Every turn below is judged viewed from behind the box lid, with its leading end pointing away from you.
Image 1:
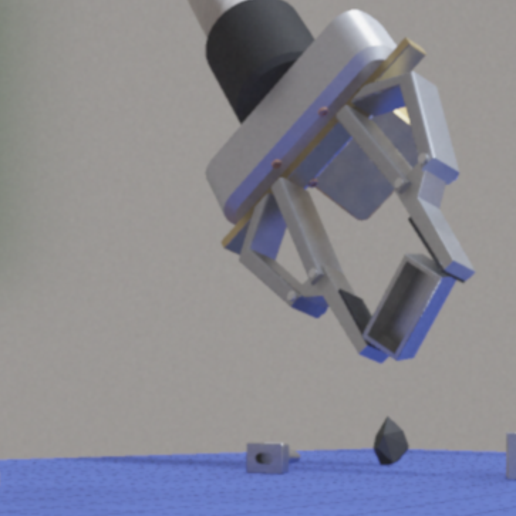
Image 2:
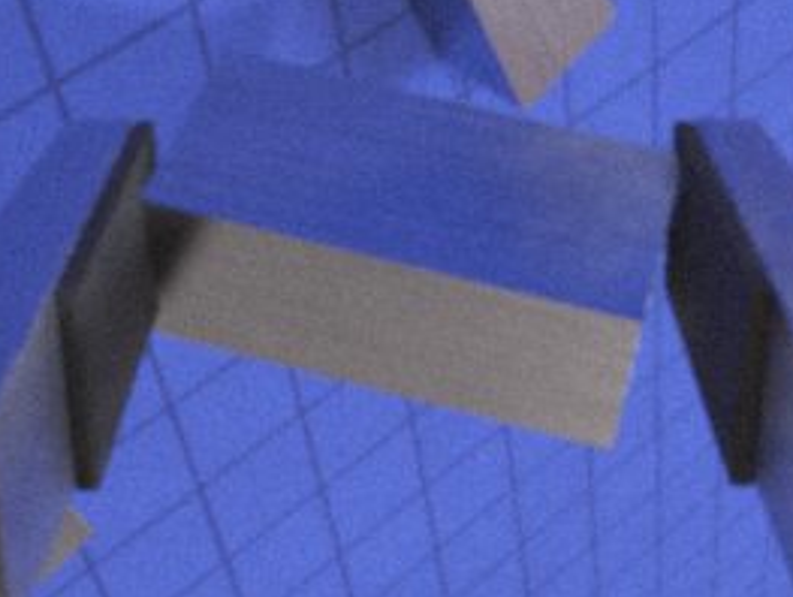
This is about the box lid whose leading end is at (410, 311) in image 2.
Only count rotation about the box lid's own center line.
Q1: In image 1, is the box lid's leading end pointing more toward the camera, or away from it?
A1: toward
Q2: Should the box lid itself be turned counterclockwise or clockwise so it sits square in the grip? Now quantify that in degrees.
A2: 16° counterclockwise
